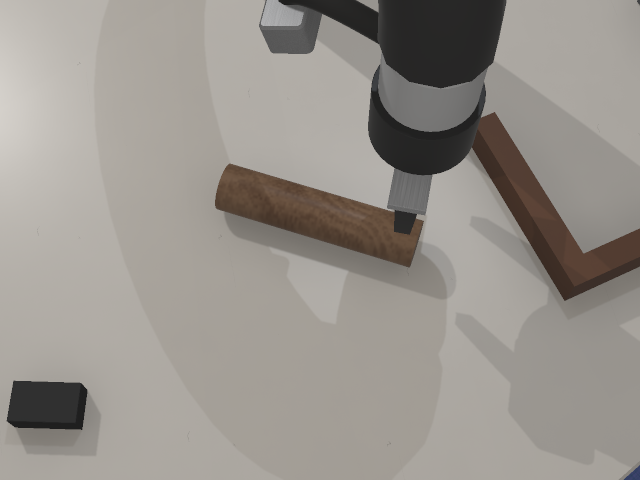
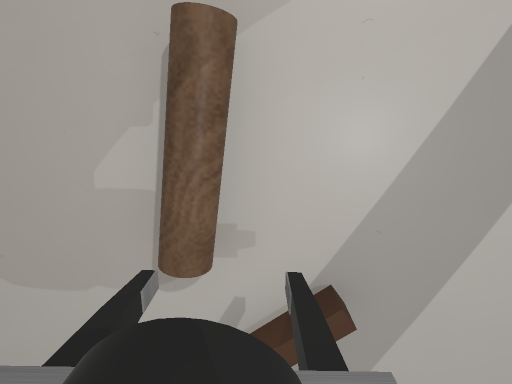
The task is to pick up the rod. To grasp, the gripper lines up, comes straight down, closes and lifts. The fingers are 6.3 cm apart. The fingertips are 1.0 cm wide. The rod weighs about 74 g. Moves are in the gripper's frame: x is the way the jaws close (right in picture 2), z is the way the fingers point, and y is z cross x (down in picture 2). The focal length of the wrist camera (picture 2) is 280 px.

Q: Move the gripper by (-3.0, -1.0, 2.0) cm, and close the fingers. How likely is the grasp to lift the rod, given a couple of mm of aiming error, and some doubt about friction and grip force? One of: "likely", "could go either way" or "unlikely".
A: unlikely

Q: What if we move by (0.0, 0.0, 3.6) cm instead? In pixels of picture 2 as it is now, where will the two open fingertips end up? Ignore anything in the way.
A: (178, 247) and (280, 248)

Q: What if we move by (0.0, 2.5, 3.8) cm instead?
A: (181, 281) and (278, 283)
